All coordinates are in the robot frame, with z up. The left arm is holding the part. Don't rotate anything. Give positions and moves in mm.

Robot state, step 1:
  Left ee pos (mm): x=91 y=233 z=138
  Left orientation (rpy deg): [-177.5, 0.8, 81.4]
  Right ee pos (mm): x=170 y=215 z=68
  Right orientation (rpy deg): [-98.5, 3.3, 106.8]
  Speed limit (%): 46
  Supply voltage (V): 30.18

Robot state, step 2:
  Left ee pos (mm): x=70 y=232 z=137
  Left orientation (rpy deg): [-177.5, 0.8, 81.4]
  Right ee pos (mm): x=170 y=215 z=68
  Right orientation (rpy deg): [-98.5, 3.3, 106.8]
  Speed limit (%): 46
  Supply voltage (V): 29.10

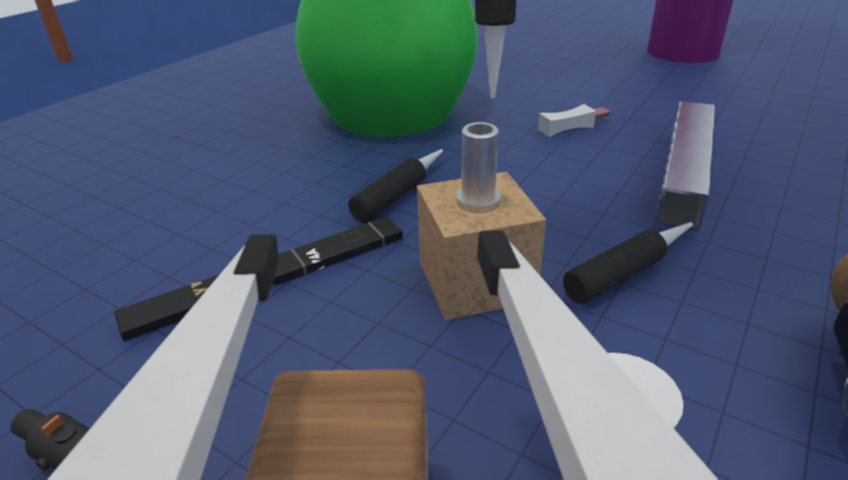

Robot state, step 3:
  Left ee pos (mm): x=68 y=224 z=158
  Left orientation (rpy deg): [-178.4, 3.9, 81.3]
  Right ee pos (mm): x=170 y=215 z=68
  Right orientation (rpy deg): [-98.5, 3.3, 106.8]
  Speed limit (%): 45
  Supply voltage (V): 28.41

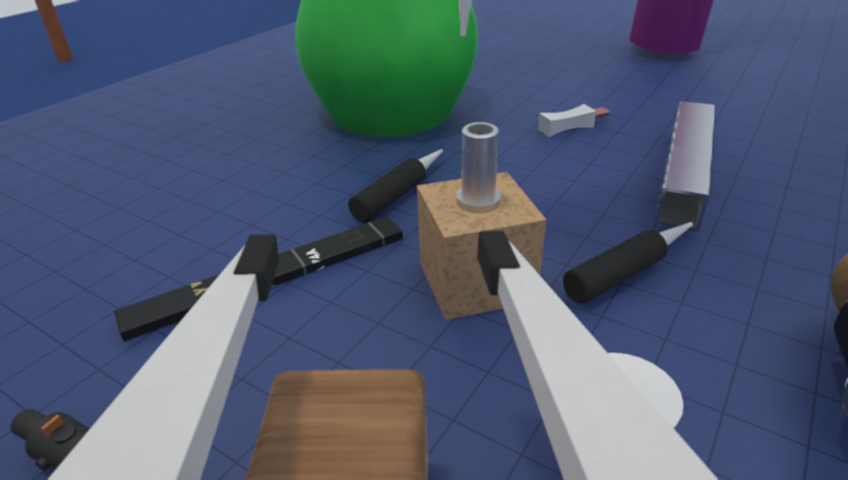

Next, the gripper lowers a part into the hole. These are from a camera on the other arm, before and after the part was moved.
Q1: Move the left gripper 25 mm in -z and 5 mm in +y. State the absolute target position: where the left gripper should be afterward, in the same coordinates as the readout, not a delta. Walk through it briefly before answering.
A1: Now at x=68 y=224 z=158
Move by x=0 y=5 z=-25
x: 68 + 0 = 68
y: 224 + 5 = 229
z: 158 - 25 = 133
Answer: x=68 y=229 z=133
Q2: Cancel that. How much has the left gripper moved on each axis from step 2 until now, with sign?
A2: x=-2 y=-8 z=21
